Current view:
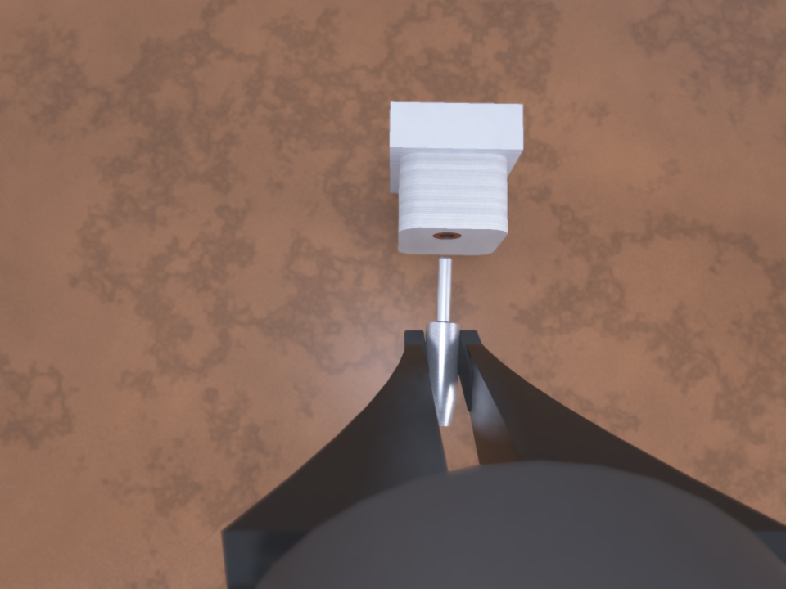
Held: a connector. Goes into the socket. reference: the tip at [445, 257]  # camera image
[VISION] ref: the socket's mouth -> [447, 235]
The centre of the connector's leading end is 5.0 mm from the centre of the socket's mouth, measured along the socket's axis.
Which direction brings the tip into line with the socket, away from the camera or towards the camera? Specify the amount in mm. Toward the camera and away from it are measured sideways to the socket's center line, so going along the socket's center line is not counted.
Towards, 4 mm
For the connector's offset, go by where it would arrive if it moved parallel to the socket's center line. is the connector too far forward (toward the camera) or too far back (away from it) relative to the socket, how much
too far back, 4 mm
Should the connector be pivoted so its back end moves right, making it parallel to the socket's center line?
Yes
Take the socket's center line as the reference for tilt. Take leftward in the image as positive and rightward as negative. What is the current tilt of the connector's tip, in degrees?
-2°
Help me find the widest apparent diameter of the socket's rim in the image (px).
17 px
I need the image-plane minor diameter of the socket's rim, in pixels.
4 px
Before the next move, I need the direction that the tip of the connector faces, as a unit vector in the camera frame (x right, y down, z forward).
[0.05, -0.99, 0.14]
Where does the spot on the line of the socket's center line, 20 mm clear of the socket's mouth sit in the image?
[446, 311]
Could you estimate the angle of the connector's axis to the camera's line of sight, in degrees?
78°
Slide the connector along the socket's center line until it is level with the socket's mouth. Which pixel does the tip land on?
[445, 239]
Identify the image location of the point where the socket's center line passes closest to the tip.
[447, 254]
